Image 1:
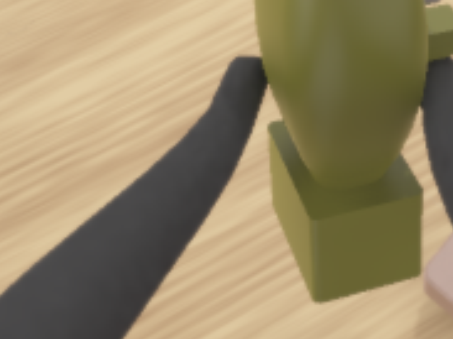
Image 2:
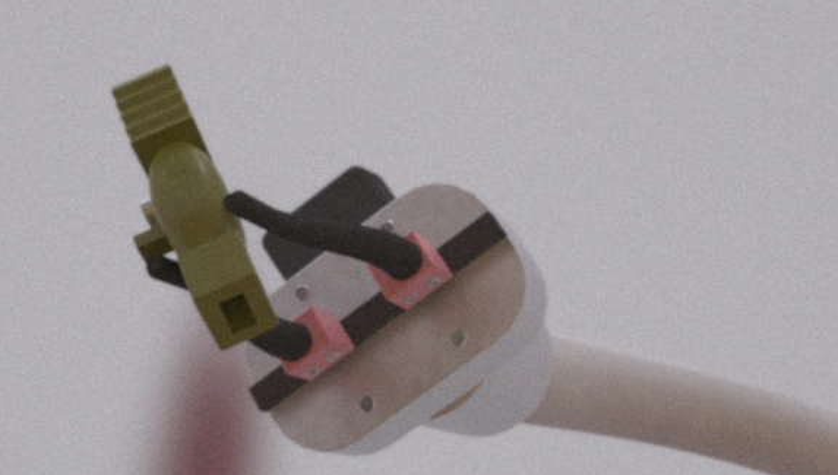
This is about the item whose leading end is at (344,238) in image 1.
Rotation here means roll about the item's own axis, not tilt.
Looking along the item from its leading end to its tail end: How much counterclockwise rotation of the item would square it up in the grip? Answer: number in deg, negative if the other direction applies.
20.7
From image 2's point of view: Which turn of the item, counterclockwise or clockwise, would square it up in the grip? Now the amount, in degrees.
20.7° counterclockwise
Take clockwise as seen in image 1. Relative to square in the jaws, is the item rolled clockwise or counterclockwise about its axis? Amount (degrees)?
20.7° counterclockwise
